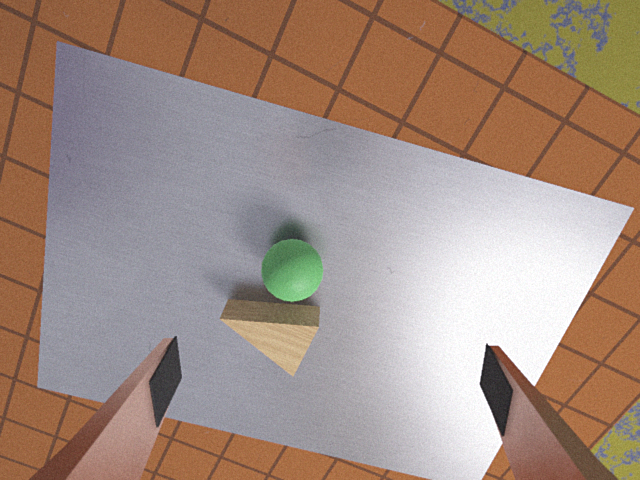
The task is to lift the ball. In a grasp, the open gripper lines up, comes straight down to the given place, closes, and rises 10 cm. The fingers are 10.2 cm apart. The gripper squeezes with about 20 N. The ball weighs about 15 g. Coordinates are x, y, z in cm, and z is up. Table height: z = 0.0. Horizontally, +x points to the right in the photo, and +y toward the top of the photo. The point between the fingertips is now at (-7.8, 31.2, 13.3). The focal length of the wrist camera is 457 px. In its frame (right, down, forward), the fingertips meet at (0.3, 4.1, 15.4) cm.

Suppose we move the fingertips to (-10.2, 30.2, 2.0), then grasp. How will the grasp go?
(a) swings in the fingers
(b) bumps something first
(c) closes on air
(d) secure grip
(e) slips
d

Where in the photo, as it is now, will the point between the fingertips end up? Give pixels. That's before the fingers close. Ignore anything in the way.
(289, 253)
